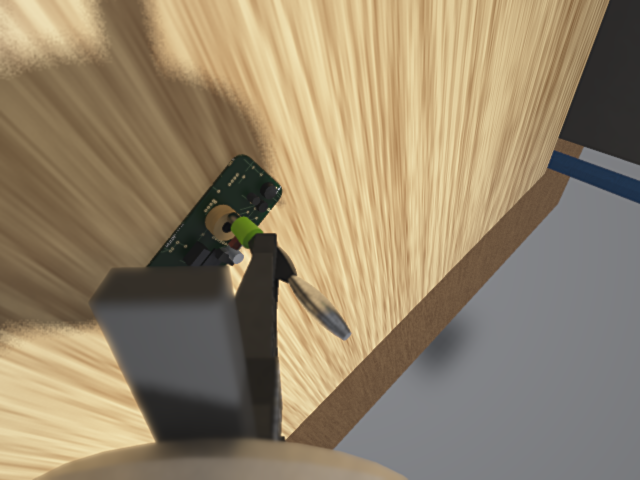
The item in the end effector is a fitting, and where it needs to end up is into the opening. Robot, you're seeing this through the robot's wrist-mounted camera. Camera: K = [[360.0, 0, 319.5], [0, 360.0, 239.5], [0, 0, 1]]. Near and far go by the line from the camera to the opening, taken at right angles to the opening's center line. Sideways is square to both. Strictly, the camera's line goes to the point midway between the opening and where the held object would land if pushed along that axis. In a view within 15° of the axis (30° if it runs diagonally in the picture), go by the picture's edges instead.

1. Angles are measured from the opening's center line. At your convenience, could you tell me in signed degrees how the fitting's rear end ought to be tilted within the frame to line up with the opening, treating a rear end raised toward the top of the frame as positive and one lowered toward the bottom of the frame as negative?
+3°
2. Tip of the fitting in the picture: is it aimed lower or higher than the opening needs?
higher
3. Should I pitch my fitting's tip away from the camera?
Yes.
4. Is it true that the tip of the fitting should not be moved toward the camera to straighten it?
Yes
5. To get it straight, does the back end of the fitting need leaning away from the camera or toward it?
Toward the camera
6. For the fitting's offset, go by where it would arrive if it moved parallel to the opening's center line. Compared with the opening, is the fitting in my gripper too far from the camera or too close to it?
It's too close to the camera.
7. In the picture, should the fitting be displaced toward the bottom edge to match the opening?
Yes
